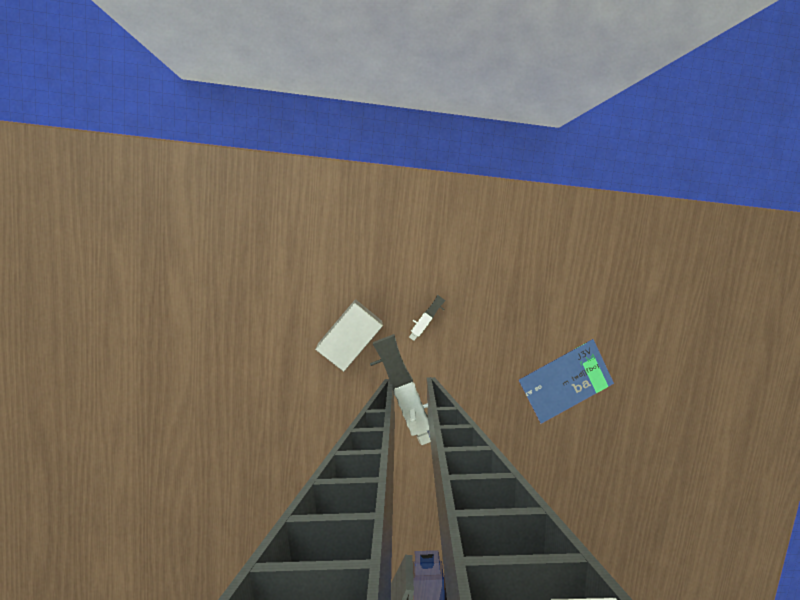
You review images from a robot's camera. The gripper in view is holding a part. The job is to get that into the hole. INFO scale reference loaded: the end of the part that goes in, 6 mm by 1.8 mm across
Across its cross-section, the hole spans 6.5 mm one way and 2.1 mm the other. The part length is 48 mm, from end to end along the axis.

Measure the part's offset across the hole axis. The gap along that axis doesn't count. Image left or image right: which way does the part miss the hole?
Image right
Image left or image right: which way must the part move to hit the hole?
Image left
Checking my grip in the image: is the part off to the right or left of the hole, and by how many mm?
Right, 1.3 mm
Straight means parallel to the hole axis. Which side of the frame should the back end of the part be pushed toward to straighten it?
Right
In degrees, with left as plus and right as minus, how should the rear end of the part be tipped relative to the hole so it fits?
-19°
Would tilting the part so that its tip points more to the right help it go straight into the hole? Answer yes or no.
no
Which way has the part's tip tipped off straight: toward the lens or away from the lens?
Toward the lens, by 3°.
